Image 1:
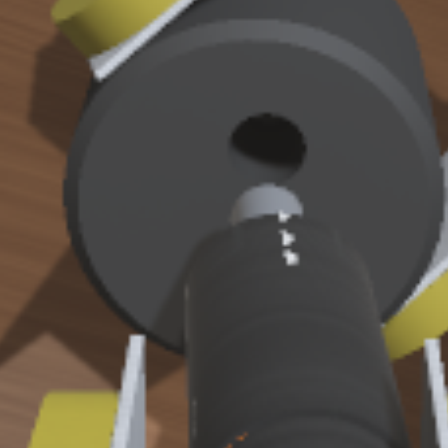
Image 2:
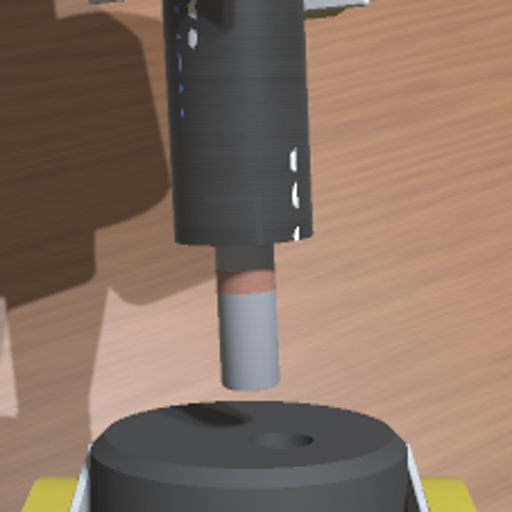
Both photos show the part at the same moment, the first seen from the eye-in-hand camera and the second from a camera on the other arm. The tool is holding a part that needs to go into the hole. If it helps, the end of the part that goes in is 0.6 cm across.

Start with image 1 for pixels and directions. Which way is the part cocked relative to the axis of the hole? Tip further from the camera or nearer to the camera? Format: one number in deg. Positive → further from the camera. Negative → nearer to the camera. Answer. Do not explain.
0.0
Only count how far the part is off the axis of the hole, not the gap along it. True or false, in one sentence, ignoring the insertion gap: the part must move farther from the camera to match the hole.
False, it must not move farther from the camera.
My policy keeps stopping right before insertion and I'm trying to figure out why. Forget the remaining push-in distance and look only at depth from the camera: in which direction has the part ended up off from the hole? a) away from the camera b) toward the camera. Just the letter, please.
a
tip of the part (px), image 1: (266, 217)
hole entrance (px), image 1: (267, 149)
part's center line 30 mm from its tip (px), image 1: (291, 396)
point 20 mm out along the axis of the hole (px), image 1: (263, 248)
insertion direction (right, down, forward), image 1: [0.01, -0.27, 0.96]
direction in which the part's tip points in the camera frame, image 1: [-0.06, -0.28, 0.96]
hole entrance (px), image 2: (281, 439)
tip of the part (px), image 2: (250, 384)
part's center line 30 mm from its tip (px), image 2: (236, 89)
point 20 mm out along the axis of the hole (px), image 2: (281, 241)
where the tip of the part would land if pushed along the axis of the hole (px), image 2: (250, 434)
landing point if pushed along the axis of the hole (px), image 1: (267, 193)
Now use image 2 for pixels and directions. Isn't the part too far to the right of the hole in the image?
No
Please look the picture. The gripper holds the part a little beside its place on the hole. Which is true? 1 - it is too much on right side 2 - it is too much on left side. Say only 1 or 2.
2
